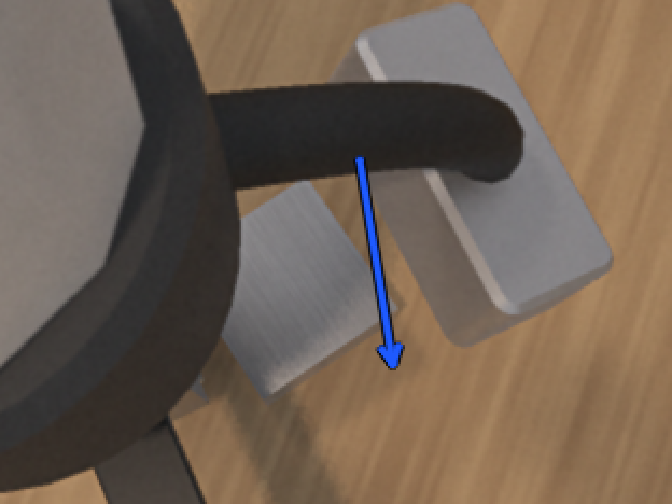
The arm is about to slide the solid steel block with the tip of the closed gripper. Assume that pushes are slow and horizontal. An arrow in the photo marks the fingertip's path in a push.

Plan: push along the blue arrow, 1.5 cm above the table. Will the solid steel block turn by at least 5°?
Yes
